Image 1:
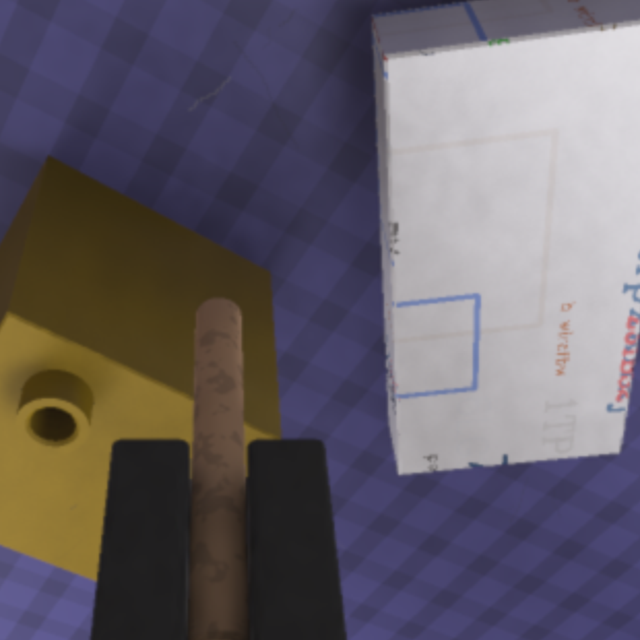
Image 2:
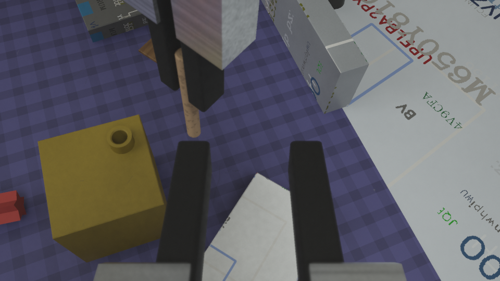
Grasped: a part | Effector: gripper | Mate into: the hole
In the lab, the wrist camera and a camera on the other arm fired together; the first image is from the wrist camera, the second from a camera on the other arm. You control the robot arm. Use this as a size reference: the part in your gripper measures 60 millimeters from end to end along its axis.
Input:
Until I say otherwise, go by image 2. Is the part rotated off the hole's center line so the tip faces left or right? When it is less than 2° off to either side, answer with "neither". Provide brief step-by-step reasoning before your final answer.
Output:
Tip at [194, 132]
20 mm back along its center line: [191, 110]
If it were straight, that would be at [191, 110]
The difference has a component of 0.0 px right
At about 2.29 px/mm, that's 0.0 / 2.29 = 0.0 mm
Its rear end leans asin(0.0 / 20) = 0° that way
Final answer: neither
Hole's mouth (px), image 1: [52, 426]
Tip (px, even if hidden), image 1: [218, 314]
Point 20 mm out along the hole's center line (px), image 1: [36, 516]
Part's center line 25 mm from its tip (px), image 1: [218, 429]
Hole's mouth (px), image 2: [119, 136]
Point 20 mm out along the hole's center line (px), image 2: [109, 115]
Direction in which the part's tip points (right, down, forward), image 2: [-0.06, 0.46, 0.89]
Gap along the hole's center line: 2.8 mm
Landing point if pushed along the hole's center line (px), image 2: [194, 134]
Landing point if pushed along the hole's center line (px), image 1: [218, 303]
